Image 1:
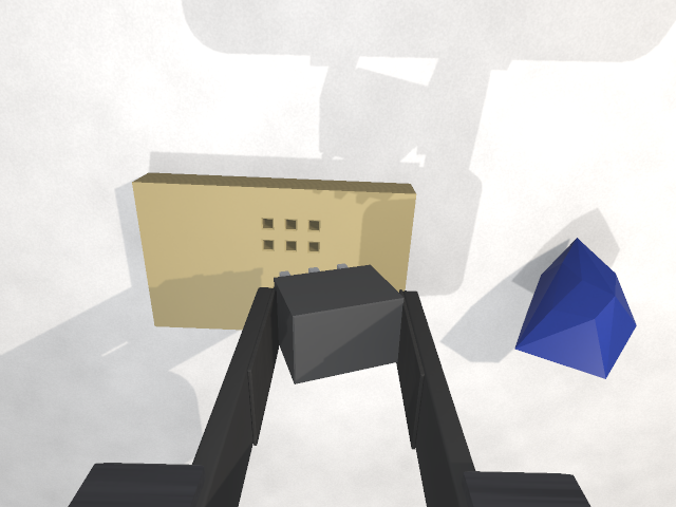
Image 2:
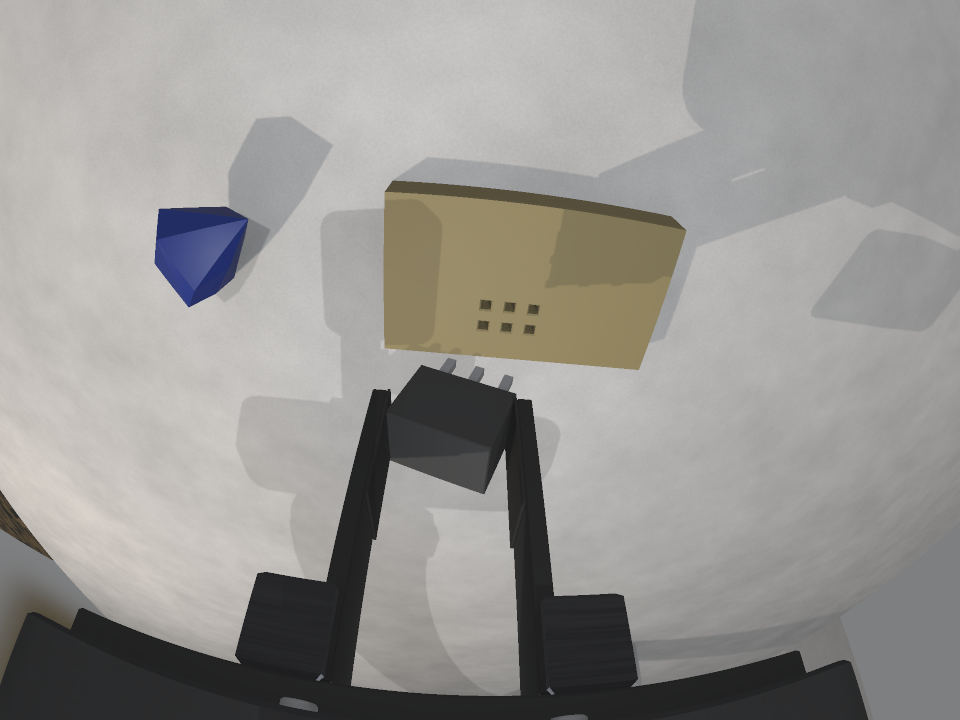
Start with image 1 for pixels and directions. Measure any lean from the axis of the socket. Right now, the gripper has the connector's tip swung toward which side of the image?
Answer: Left
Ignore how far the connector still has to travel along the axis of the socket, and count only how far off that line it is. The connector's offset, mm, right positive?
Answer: 9.8 mm
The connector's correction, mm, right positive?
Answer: -9.8 mm
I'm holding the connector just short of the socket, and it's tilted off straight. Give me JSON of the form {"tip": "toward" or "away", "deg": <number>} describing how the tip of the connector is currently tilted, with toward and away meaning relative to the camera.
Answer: {"tip": "away", "deg": 6}
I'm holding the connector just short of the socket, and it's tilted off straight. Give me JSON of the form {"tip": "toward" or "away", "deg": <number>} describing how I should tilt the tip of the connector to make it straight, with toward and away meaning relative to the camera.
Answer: {"tip": "toward", "deg": 6}
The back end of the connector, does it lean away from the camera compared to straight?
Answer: No
